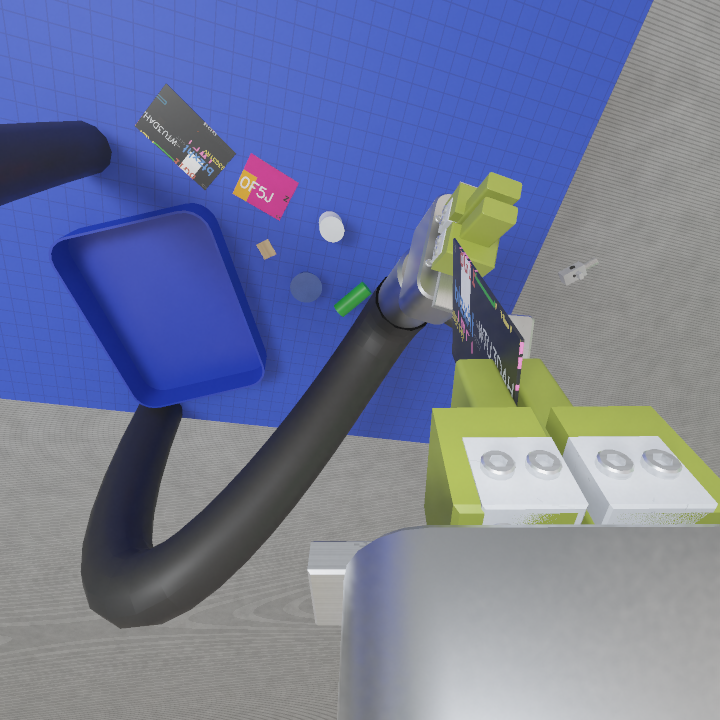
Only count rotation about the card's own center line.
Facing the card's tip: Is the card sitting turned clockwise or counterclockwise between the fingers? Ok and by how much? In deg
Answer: clockwise, 4.7 degrees
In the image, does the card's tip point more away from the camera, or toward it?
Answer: away
